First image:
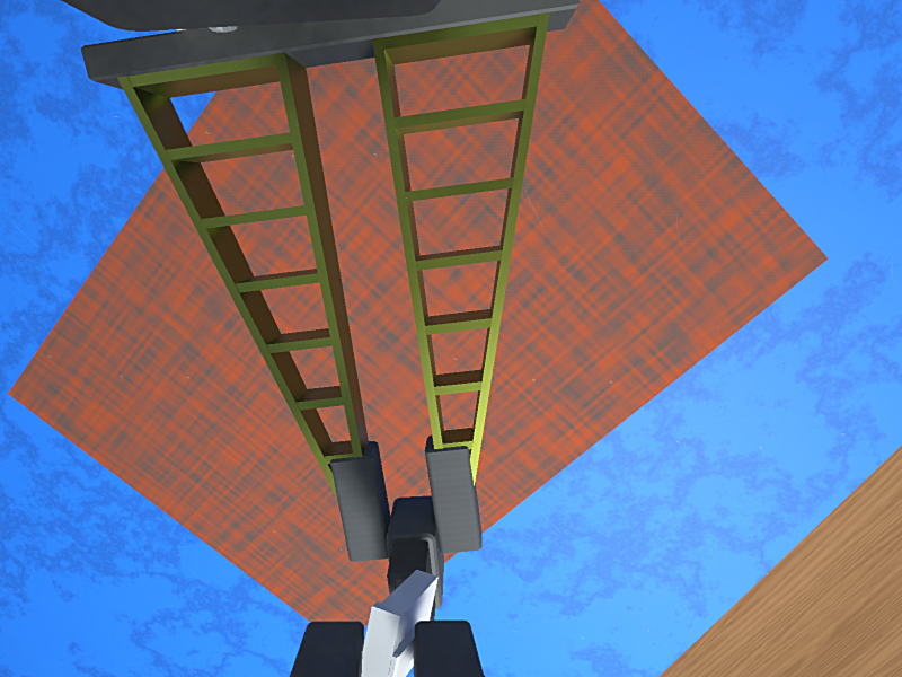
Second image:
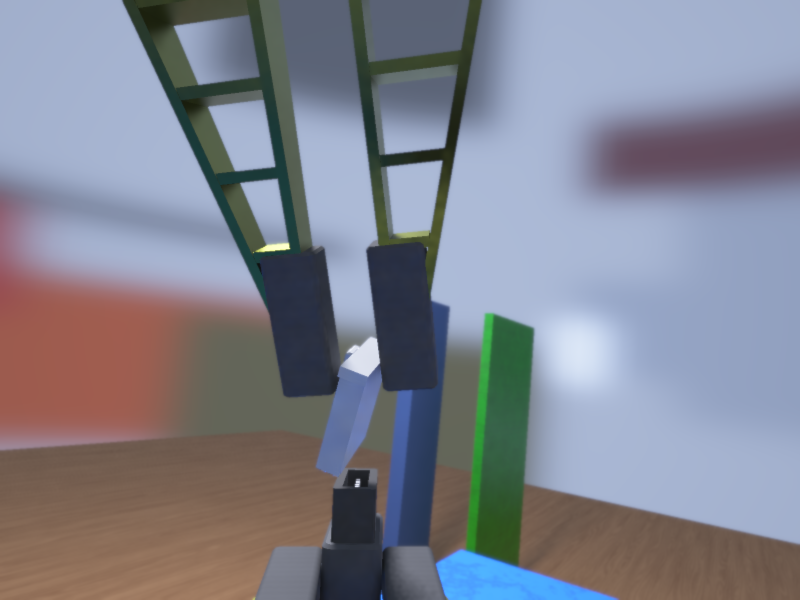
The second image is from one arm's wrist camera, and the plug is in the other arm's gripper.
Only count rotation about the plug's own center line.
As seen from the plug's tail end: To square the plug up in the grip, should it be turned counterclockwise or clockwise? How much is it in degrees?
counterclockwise, 10.3°
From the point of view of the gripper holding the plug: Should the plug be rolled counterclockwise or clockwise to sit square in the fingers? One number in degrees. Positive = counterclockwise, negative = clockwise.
10.3
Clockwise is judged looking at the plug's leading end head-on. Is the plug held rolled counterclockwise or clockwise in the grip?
counterclockwise
